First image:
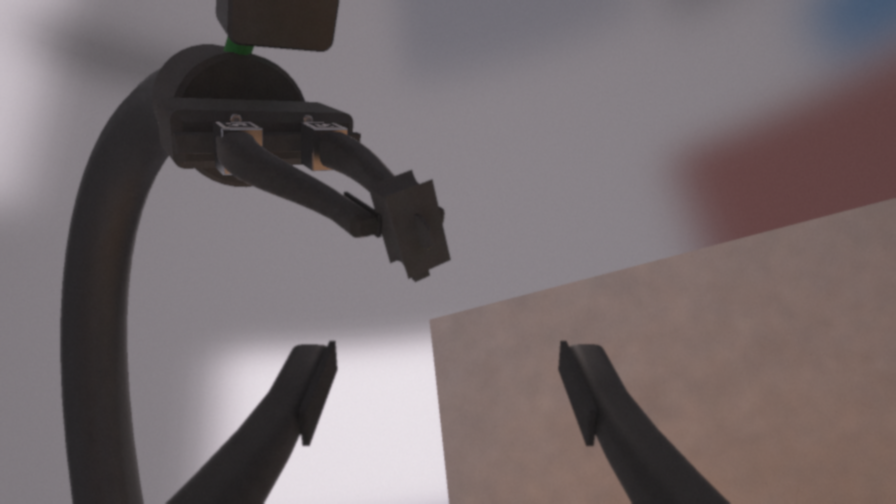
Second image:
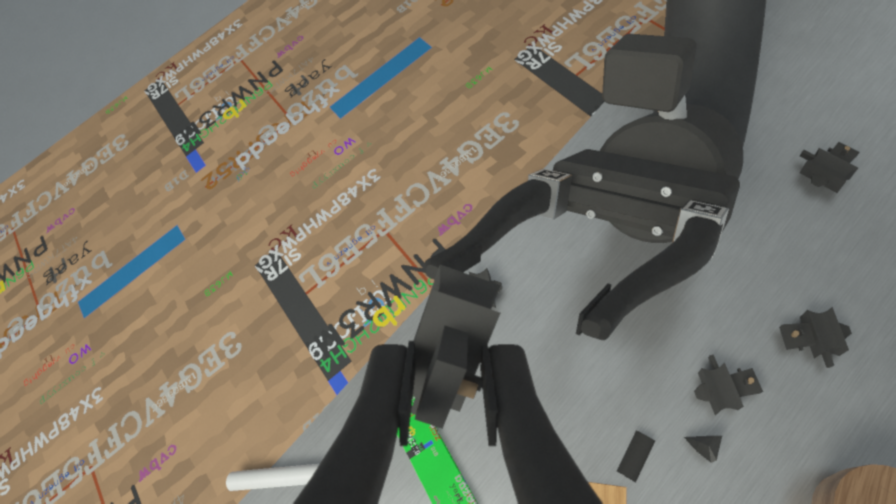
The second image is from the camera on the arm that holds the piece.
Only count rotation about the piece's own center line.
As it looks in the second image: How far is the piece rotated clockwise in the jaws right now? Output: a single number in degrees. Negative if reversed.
18
